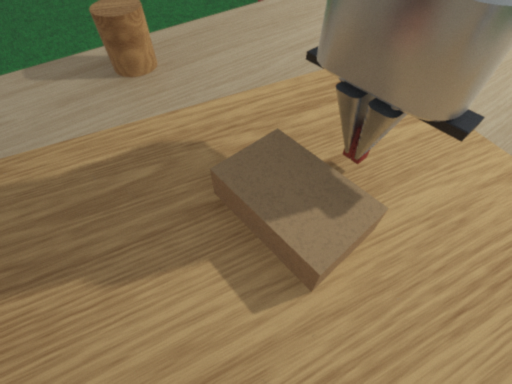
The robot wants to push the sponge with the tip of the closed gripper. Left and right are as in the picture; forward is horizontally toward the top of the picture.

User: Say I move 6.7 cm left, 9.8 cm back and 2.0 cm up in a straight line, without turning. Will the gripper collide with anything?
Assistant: Yes.
